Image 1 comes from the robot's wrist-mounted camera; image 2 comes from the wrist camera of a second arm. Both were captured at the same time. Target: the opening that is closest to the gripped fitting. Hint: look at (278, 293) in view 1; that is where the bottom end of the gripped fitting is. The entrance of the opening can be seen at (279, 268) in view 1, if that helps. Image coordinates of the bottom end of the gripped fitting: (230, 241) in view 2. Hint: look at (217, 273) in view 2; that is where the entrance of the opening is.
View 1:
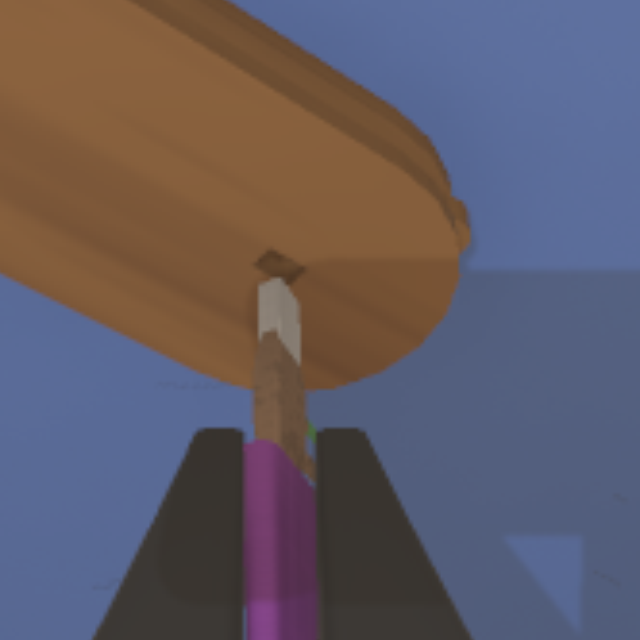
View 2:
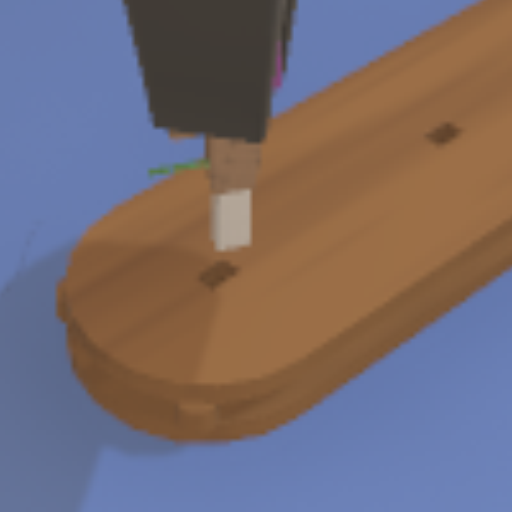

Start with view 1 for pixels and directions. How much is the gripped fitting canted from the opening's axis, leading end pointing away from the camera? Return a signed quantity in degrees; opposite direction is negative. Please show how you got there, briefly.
If it were straight, the gripped fitting would be seen about 43° from end-on
It's seen about 43° from end-on
Its tail end leans 43 - 43 = 0°
Answer: 0
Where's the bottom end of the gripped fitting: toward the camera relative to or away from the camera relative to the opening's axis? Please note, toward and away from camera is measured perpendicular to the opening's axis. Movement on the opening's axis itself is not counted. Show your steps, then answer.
View 1: leading end at (278, 293), opening at (279, 268)
View 2: leading end at (230, 241), opening at (217, 273)
Let g be the gap along the axis, d the offset away from view 1's camera, and s the offset to the right in view 1
s ≈ -0.1 mm
In view 1 it looks 2.3 mm out along the axis: 0.67 g + 0.74 d = 2.3
In view 2 it looks 1.4 mm across the axis (right is positive): -0.98 d - 0.18 s = 1.4
Solving: g = 5.0 mm, d = -1.4 mm
Answer: Toward
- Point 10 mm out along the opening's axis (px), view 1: (280, 343)
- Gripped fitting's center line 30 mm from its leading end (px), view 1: (281, 556)
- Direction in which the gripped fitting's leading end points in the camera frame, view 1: [0.00, -0.75, 0.66]
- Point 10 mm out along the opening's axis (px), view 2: (219, 206)
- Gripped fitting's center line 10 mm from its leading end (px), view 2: (232, 173)
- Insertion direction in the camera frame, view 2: [-0.03, 0.86, 0.51]
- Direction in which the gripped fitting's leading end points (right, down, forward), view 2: [-0.03, 0.86, 0.51]
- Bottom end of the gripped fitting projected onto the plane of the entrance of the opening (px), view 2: (229, 274)
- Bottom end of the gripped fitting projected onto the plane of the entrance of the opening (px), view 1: (278, 257)
